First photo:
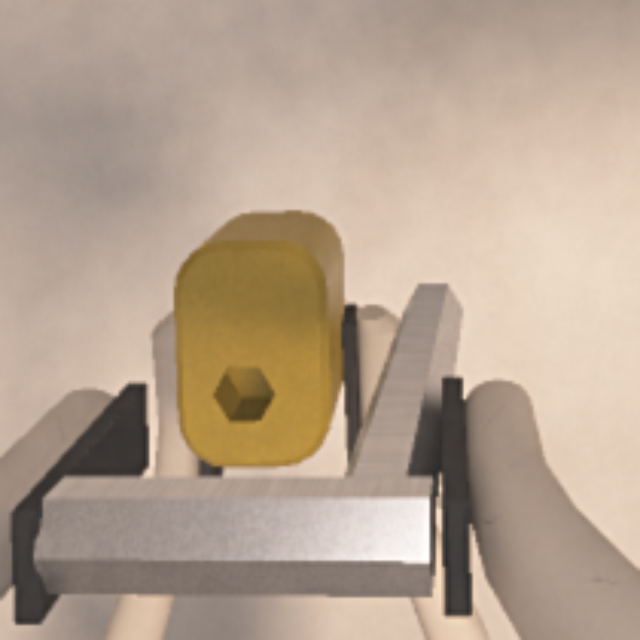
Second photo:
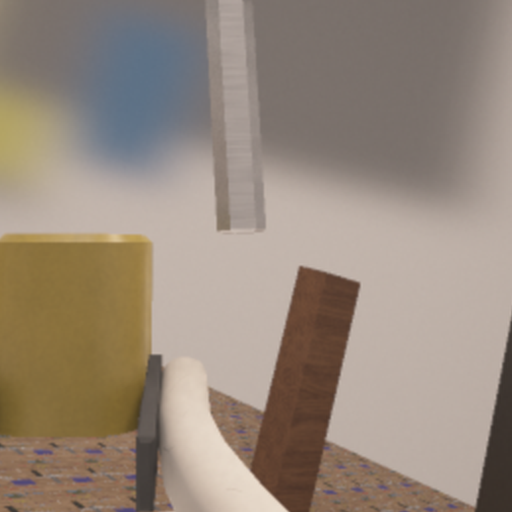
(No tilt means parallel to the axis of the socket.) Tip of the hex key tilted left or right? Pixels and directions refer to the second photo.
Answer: Right
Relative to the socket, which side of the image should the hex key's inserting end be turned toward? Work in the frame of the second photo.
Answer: Left
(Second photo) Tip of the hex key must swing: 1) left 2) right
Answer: 1
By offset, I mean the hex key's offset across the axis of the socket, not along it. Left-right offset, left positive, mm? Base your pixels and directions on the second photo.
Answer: -27.4 mm
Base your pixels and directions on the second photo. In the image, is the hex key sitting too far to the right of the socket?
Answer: Yes
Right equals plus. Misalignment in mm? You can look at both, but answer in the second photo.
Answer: 27.4 mm
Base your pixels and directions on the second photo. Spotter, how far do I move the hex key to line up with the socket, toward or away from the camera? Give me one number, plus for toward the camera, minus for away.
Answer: +10.8 mm
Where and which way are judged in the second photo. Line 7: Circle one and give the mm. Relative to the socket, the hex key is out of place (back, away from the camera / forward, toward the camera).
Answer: Back, away from the camera, 10.8 mm
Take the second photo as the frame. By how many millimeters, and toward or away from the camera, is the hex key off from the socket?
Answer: 10.8 mm away from the camera.
